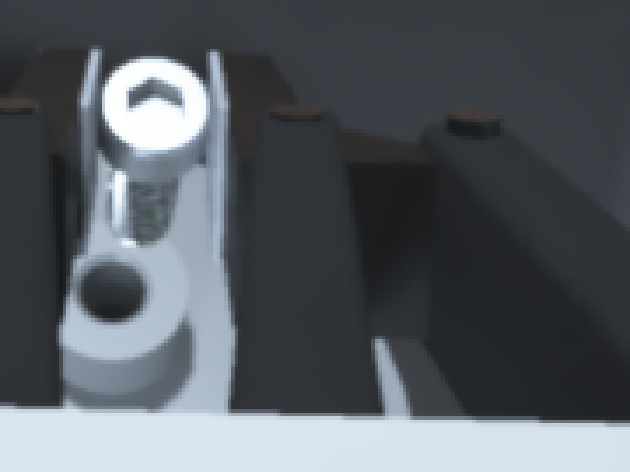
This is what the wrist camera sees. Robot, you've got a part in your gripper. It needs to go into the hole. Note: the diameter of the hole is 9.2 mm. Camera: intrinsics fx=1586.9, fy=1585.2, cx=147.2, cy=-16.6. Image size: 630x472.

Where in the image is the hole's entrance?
(112, 288)
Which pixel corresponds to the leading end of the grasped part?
(139, 218)
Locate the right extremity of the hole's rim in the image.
(146, 289)
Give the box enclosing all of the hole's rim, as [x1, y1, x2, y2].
[78, 258, 146, 319]
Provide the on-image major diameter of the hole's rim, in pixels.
68 px
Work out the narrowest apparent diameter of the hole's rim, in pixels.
61 px
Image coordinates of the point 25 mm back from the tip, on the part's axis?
(154, 109)
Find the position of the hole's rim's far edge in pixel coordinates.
(113, 258)
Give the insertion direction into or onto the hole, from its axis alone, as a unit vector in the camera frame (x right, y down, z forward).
[-0.02, 0.61, 0.79]
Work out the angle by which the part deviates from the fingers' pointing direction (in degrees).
45°
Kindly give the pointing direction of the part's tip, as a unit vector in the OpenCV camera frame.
[-0.07, 0.58, 0.81]
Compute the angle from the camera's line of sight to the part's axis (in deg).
27°
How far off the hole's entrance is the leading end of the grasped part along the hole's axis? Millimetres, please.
29 mm
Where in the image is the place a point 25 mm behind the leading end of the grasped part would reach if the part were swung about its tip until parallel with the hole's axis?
(143, 102)
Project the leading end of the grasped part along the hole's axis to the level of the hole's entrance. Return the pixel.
(134, 327)
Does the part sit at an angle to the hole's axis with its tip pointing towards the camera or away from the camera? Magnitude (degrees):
Away, 2°
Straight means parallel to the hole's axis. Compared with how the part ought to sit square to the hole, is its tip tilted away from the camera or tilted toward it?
Away from the camera
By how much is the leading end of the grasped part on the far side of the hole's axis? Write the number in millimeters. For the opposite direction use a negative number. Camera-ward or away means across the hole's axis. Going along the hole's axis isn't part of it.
-6
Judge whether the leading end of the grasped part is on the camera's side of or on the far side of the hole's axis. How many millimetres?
Camera's side, 6 mm
